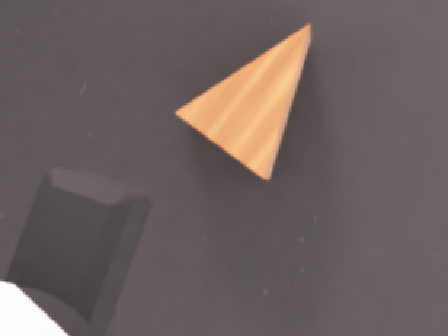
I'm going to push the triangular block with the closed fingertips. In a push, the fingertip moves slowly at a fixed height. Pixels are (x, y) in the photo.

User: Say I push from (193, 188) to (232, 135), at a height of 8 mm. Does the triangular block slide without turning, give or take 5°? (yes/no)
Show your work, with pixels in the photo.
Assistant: In the photo, it goes mostly up.
The center of mass is at (253, 108).
The push's line passes through the center of mass.
Pushing up, through the center of mass, slides it with almost no turn.
Answer: yes
